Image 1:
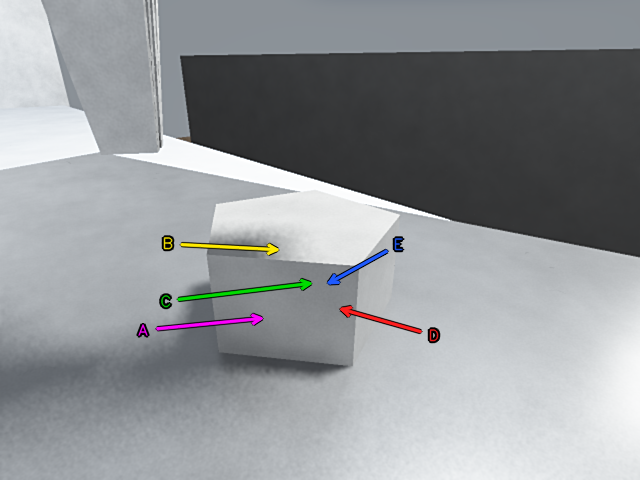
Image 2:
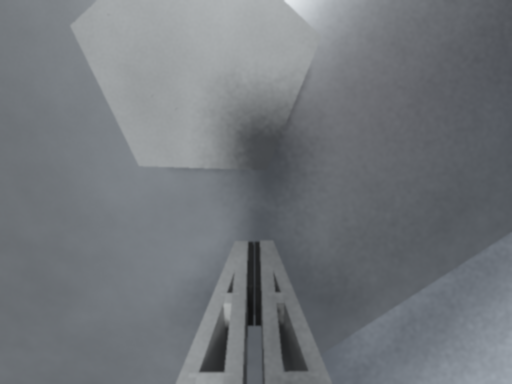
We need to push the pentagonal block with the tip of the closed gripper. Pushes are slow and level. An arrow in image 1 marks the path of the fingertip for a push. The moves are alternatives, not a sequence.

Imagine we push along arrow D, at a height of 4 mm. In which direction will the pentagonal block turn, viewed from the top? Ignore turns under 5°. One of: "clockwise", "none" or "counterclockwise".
none

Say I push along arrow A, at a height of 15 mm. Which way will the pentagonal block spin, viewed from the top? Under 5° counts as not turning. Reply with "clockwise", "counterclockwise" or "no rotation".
counterclockwise

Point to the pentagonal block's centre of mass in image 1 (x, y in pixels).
[300, 265]

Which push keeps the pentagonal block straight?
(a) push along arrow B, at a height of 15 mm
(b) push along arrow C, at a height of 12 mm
(b)
